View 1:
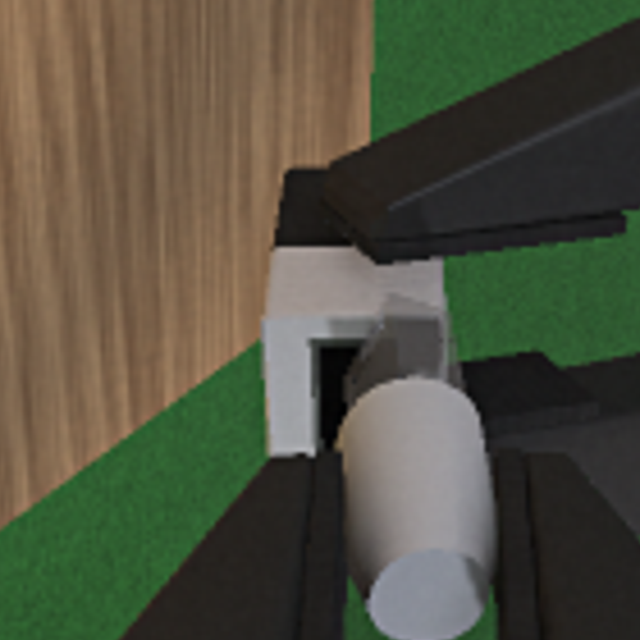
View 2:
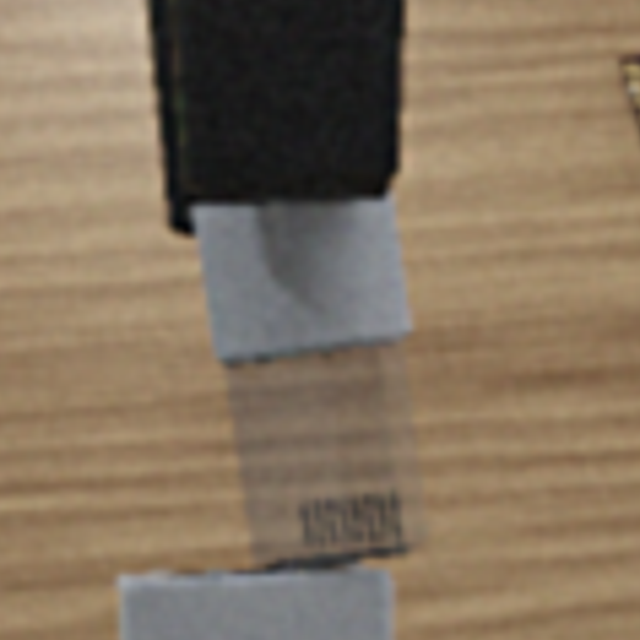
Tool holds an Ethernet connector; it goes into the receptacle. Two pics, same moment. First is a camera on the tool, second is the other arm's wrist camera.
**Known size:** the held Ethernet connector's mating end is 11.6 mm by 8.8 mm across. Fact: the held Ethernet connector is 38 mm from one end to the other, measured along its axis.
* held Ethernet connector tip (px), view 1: (396, 345)
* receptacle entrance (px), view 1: (355, 397)
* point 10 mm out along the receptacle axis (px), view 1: (352, 448)
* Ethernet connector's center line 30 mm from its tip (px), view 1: (421, 538)
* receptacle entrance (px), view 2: (248, 572)
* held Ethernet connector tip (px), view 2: (342, 556)
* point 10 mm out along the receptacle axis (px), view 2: (242, 438)
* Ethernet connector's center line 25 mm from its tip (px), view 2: (294, 211)
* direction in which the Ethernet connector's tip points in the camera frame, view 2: [0.14, 0.98, 0.16]
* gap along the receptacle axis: 0.9 mm
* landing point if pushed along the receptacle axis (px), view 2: (343, 569)
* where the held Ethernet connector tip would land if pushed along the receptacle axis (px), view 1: (396, 340)
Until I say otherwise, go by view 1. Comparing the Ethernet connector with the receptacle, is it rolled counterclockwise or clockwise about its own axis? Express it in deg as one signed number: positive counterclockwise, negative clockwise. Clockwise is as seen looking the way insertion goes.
-24
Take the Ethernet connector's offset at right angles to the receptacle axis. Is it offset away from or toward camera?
Toward
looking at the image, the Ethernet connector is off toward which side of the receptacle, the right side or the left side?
the right side
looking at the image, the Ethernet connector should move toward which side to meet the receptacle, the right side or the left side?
the left side
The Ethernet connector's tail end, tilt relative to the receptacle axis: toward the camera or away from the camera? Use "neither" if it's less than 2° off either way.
away
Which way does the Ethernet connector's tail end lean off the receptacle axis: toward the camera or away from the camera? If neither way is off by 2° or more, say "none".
away
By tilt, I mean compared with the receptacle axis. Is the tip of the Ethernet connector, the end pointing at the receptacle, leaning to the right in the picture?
No
